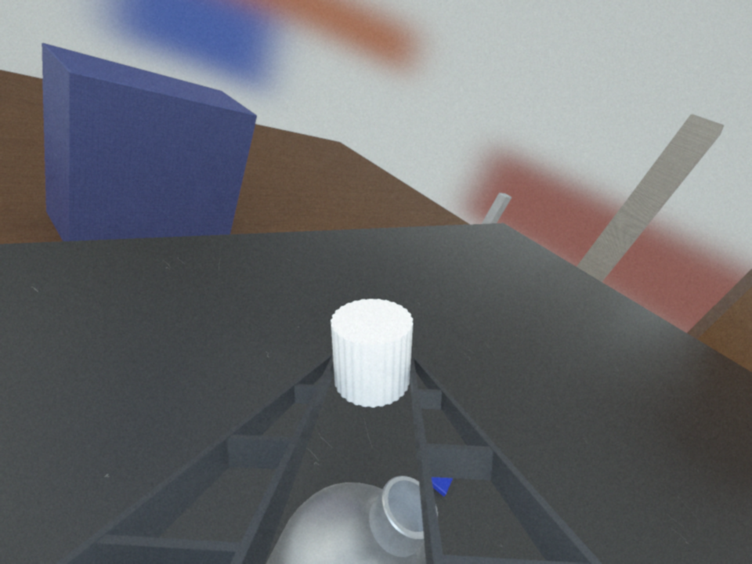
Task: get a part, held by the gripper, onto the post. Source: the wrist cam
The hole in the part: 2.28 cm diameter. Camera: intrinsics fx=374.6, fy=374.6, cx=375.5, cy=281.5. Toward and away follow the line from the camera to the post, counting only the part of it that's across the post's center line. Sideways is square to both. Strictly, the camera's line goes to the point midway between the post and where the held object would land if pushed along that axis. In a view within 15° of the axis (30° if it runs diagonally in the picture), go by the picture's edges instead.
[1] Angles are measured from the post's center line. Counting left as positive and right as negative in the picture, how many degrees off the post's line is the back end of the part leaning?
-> 20°
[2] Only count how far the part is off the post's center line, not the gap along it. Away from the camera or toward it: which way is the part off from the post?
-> away
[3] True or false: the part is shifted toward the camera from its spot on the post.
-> False
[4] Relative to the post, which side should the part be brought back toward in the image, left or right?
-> Right
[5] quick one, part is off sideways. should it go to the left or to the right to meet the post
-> to the right
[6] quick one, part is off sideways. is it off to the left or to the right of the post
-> to the left
